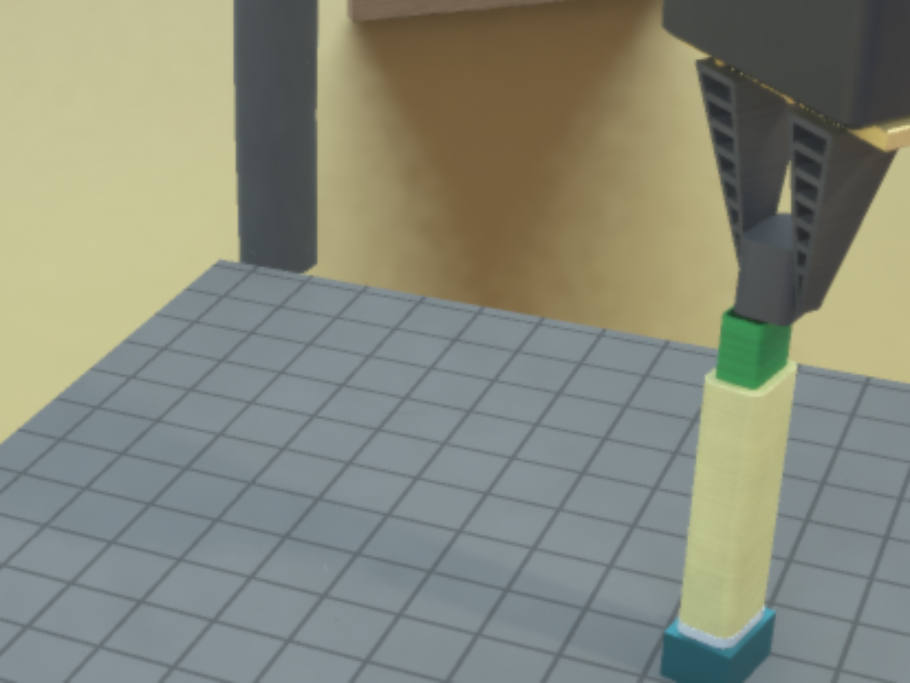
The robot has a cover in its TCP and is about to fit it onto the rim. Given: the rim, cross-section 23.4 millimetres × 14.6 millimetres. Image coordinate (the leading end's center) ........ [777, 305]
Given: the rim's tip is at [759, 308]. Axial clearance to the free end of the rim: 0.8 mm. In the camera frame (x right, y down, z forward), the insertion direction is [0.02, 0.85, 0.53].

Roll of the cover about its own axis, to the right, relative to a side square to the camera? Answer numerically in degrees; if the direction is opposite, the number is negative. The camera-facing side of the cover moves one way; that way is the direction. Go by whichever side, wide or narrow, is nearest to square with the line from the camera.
-21

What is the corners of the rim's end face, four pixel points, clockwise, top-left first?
[719, 315], [755, 288], [798, 300], [763, 328]

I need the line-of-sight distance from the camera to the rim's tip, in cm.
58.2 cm

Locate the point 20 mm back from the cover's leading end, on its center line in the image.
[786, 245]

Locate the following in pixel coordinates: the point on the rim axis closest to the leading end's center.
[759, 305]

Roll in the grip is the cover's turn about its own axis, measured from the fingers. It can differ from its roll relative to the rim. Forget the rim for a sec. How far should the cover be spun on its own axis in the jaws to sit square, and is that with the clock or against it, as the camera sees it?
29 degrees with the clock

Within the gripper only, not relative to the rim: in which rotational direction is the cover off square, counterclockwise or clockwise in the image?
Counterclockwise

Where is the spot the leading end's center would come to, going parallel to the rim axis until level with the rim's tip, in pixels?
[776, 308]

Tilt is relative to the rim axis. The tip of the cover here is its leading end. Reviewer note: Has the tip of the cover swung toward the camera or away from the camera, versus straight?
The tip has swung 2° toward the camera.

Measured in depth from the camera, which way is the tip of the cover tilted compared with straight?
Toward the camera

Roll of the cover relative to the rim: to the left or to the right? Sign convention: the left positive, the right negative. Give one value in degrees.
-2
